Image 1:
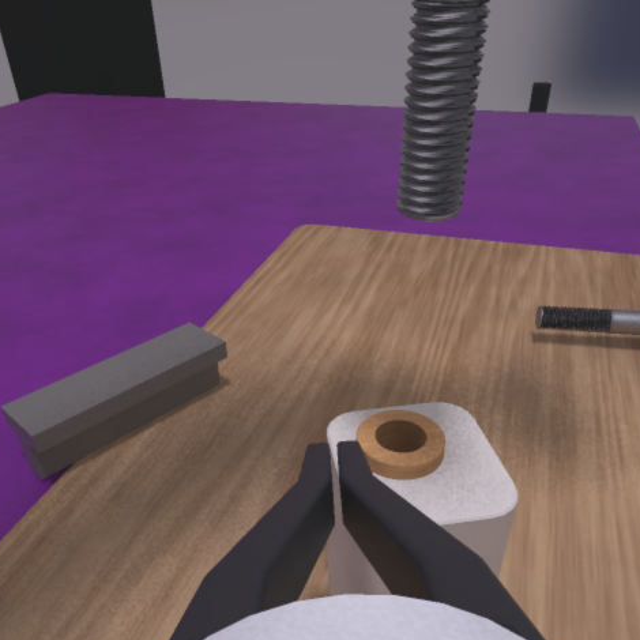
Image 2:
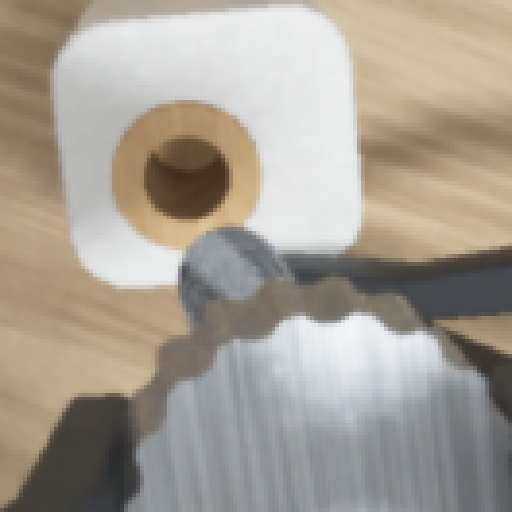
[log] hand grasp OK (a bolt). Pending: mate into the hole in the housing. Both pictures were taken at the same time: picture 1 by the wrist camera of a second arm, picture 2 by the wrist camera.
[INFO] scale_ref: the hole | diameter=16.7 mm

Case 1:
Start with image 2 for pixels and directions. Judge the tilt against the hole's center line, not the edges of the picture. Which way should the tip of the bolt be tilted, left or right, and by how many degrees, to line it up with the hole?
Right, 5 degrees
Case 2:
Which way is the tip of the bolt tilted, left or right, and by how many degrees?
Left, 5 degrees
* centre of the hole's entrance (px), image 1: [400, 435]
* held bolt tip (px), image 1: [428, 208]
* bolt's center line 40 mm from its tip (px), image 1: [449, 16]
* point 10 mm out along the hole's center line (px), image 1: [402, 411]
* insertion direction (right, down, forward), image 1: [0.02, 0.81, 0.58]
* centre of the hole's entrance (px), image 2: [187, 179]
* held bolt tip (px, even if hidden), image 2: [230, 275]
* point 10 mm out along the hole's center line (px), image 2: [186, 189]
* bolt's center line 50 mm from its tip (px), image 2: [274, 381]
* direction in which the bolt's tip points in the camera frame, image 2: [-0.12, -0.24, 0.96]
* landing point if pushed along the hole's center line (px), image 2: [220, 175]
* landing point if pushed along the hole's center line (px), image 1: [406, 448]
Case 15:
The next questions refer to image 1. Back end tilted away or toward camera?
toward
